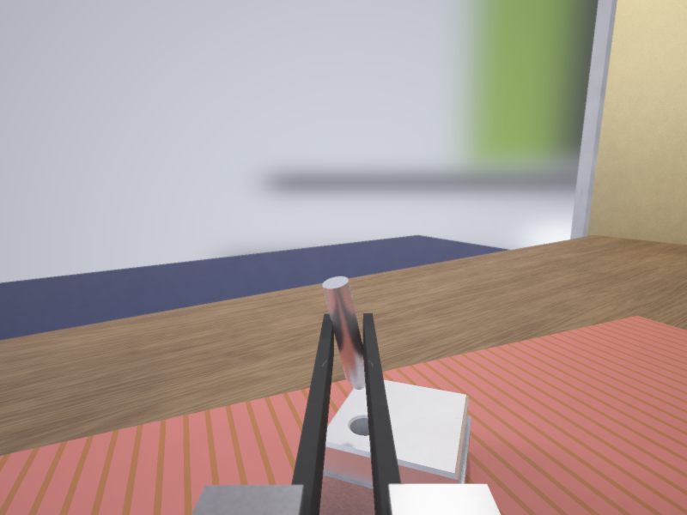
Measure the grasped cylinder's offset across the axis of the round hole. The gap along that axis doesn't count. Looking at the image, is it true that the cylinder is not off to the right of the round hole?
Yes
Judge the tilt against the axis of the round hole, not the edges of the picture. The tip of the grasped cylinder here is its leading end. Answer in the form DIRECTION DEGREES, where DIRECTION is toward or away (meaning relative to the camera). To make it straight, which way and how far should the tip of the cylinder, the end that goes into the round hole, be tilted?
toward 10
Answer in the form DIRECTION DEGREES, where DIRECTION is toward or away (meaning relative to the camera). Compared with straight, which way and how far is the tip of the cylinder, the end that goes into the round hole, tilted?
away 10
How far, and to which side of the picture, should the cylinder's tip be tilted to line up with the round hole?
11° to the left
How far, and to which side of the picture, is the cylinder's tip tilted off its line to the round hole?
11° to the right
